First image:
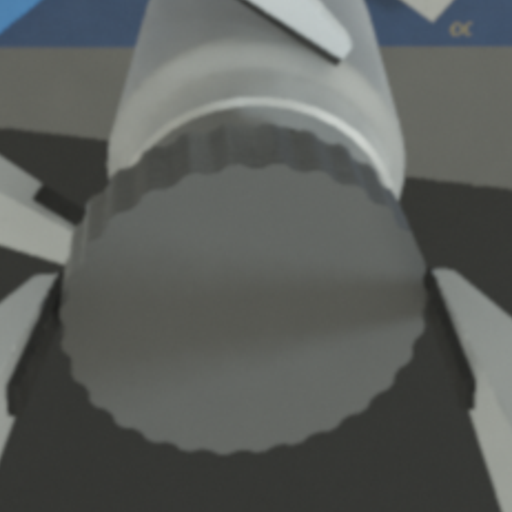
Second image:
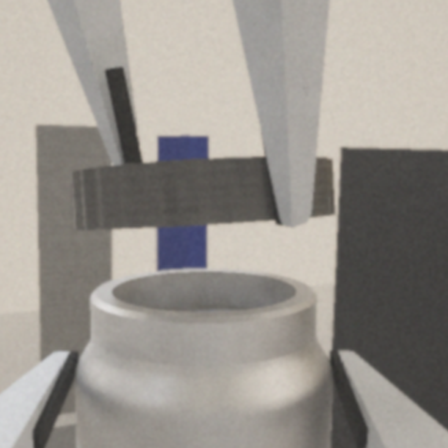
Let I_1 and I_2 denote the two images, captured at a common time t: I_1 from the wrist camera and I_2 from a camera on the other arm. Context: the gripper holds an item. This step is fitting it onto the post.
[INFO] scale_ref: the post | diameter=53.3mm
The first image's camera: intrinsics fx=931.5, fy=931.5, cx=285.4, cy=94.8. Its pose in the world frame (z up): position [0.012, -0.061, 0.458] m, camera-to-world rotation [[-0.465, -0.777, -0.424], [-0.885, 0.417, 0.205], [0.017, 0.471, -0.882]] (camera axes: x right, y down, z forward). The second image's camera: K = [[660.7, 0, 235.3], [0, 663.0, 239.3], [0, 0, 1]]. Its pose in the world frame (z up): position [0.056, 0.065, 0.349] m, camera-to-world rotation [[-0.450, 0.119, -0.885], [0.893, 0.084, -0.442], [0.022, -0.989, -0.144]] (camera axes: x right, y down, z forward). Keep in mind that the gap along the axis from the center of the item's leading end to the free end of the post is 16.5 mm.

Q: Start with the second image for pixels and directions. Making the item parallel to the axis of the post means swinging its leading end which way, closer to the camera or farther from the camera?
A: farther
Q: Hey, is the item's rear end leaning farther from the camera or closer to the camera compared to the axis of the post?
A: farther
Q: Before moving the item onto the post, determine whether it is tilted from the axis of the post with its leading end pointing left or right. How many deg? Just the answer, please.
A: right, 3 deg
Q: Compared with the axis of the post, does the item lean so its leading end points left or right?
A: right
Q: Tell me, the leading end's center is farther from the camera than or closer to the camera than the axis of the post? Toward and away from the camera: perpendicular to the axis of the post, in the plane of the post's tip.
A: closer
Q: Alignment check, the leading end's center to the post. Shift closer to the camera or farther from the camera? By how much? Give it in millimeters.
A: farther, 3.0 mm
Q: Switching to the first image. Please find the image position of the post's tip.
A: (256, 224)
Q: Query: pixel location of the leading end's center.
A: (241, 273)
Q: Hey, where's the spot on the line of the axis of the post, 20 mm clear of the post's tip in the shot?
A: (256, 293)
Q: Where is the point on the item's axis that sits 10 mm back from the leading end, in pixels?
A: (247, 311)
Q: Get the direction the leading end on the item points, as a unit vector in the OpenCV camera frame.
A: [-0.14, -0.46, 0.88]
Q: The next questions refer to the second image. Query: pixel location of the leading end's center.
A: (205, 221)
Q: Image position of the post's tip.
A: (204, 288)
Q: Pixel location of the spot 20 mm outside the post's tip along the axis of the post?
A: (204, 205)
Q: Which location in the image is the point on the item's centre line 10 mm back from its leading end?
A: (202, 177)
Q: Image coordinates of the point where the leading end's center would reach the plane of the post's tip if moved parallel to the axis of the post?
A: (205, 291)
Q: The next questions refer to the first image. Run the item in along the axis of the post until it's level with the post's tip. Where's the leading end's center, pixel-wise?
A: (243, 218)
